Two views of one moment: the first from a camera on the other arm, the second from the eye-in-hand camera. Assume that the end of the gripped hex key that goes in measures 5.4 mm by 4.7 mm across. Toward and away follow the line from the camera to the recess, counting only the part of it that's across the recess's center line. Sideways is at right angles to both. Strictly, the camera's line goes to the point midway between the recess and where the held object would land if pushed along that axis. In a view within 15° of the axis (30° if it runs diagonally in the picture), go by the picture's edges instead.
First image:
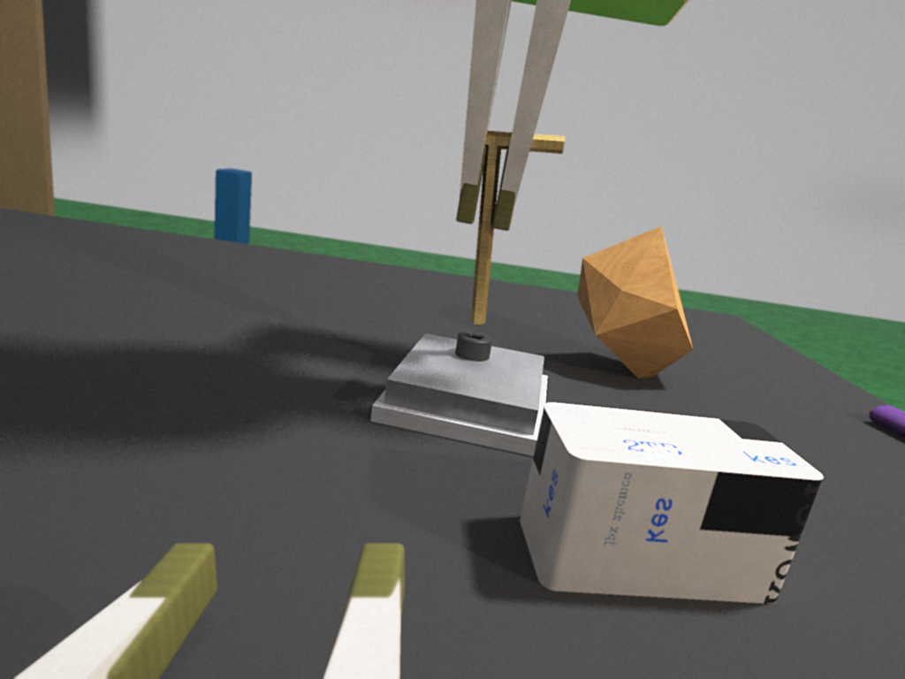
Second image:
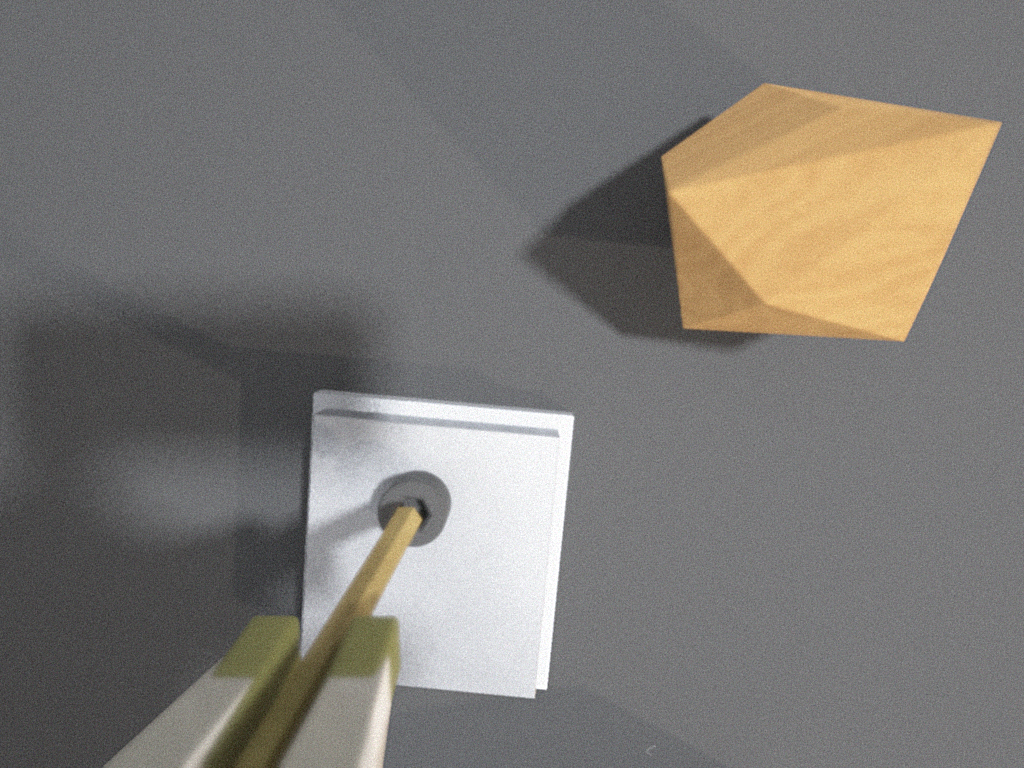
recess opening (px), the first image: (475, 336)
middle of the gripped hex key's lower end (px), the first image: (477, 322)
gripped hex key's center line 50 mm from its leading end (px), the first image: (490, 183)
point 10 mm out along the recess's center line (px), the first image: (479, 310)
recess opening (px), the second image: (411, 514)
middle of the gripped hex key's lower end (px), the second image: (407, 518)
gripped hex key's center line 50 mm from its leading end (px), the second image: (290, 720)
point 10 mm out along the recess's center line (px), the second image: (401, 532)
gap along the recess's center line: 5.0 mm
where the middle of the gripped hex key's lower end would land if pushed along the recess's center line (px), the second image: (412, 510)
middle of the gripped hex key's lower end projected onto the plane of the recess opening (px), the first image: (475, 335)
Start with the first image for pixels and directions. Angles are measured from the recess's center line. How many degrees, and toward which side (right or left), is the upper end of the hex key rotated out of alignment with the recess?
4° to the left
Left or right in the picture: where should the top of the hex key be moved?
Right
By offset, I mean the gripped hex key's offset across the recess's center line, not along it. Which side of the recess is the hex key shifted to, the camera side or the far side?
The far side, 0.8 mm.
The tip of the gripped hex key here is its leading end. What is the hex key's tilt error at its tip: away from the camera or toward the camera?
The tip is off by 7° away from the camera.
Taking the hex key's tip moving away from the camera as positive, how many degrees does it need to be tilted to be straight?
-7°
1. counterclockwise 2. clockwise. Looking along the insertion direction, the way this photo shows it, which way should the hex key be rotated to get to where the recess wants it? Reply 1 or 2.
2
